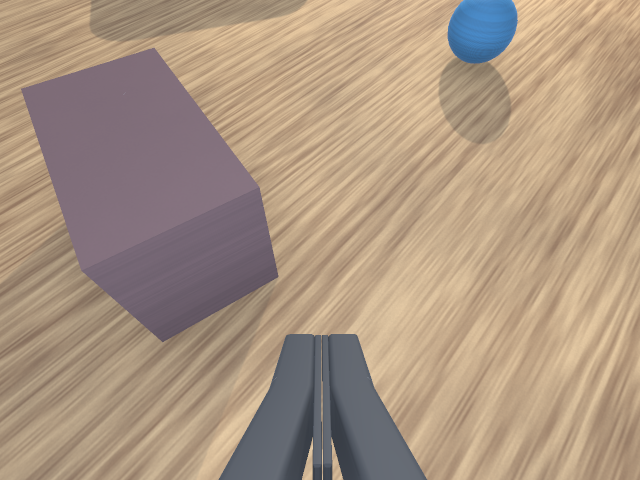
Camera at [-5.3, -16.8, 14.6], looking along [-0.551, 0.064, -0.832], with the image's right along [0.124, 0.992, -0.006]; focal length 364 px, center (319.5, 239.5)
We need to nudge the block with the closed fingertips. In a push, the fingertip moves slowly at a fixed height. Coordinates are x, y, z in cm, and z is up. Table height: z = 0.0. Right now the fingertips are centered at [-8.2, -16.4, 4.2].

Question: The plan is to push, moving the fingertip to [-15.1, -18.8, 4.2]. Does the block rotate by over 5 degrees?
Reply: Yes

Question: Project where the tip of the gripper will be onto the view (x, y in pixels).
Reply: [237, 185]

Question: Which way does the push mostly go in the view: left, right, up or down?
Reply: up

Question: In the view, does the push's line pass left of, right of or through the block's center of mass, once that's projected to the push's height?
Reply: Right of it
